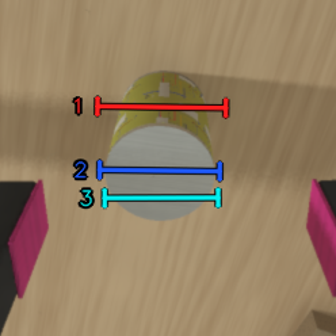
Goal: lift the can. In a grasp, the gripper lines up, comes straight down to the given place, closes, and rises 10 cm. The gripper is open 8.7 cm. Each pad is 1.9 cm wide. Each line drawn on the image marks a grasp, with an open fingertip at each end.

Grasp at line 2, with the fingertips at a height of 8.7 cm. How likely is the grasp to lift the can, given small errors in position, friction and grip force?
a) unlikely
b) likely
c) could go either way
b
